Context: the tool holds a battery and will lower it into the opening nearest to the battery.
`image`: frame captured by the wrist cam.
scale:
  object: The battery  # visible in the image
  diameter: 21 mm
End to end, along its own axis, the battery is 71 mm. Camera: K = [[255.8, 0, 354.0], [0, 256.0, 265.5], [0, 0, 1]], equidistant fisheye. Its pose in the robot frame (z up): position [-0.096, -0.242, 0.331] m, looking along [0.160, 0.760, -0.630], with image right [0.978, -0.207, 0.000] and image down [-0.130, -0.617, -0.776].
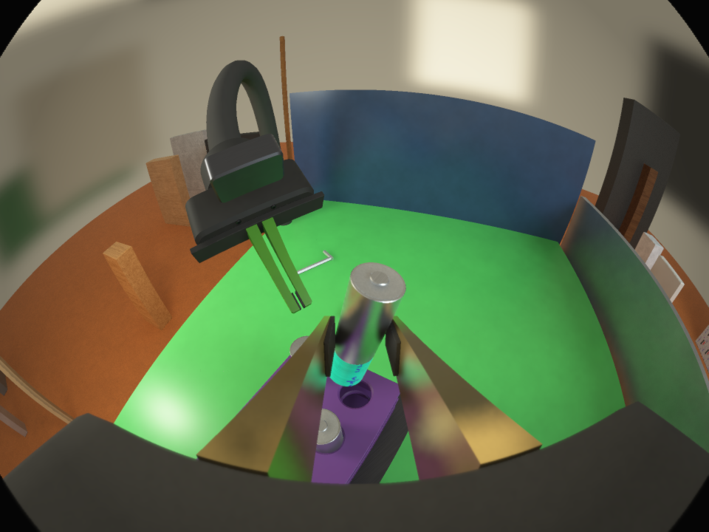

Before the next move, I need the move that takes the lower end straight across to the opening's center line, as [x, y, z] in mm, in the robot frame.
[5.4, -1.3, 0.0]

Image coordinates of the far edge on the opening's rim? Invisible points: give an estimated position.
(355, 378)

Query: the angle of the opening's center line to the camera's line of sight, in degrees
23

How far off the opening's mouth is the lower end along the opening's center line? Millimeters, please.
34 mm

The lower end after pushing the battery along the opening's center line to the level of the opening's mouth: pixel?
(347, 392)

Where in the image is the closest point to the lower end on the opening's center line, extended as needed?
(355, 370)

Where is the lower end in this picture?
(345, 369)

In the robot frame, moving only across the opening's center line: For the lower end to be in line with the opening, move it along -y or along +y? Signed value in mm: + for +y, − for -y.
-1

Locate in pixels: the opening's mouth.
(355, 392)

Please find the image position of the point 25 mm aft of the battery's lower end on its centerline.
(354, 346)

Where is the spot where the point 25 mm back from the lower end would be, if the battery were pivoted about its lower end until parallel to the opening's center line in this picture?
(344, 346)

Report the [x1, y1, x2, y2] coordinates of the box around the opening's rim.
[339, 378, 371, 407]

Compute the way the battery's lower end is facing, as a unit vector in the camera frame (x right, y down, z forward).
[-0.20, 0.76, 0.62]

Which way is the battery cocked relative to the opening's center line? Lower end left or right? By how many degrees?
11 degrees left

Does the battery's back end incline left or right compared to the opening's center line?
right

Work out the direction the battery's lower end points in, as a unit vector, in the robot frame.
[-0.19, 0.04, -0.98]
